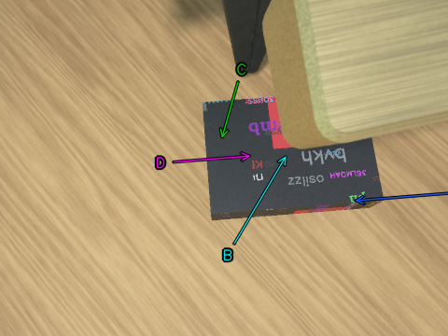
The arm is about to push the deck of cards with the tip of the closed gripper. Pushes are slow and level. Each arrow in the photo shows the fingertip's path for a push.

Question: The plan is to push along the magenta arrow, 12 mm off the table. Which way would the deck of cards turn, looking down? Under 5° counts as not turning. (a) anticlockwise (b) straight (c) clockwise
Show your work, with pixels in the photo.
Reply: The push goes from (173, 162) to (249, 156).
In the photo, it goes mostly right.
The center of mass is at (286, 155).
The push's line passes through the center of mass.
Pushing right, through the center of mass, slides it with almost no turn.
Answer: b
